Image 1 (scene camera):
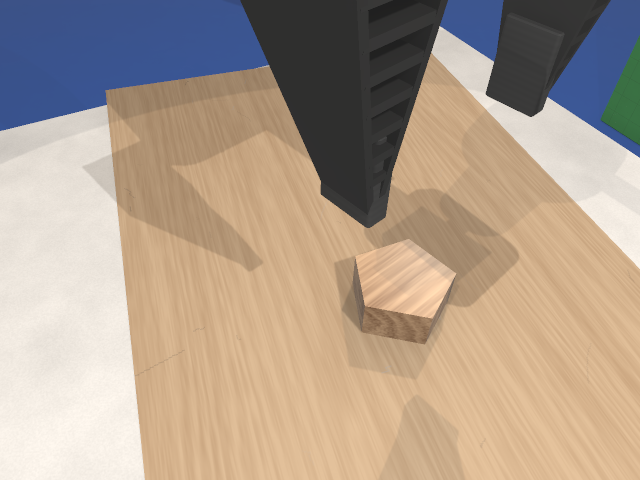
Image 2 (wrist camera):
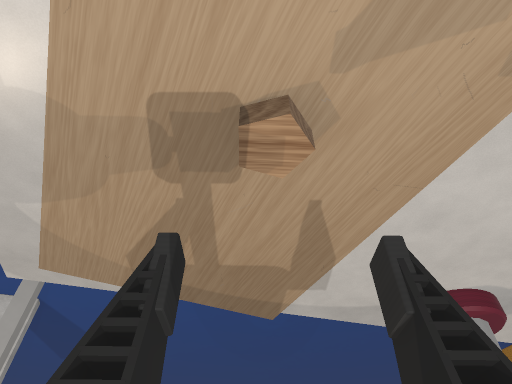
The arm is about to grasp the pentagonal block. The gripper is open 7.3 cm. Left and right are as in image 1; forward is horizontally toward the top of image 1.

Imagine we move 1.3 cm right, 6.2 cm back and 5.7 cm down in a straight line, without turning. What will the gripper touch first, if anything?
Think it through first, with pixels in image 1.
Path of the gripper's tip: [441, 148] to [481, 413]
Height above the table: 8.7 cm to 3.0 cm
Nothing is in the way.
Answer: Nothing
